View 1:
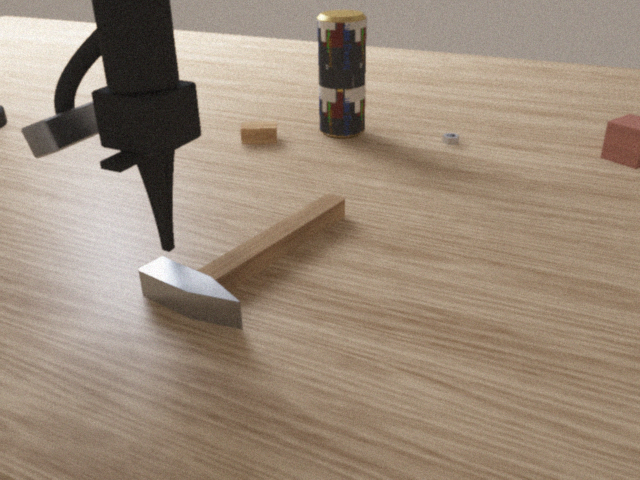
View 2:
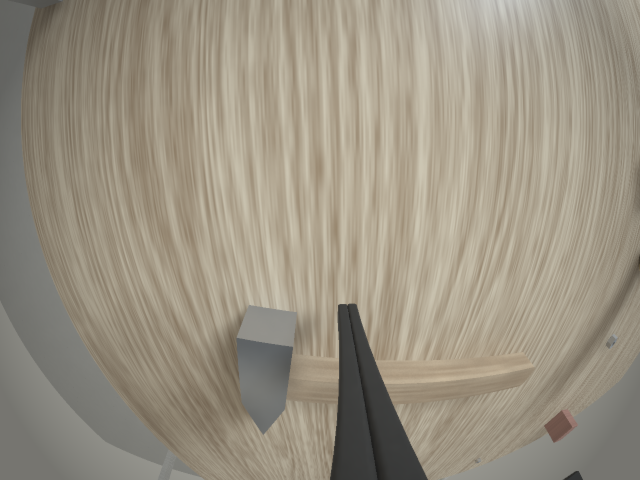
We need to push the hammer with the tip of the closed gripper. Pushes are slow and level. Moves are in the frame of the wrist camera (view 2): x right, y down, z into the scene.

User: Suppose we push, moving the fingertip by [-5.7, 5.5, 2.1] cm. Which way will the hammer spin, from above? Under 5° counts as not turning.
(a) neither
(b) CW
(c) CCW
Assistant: c
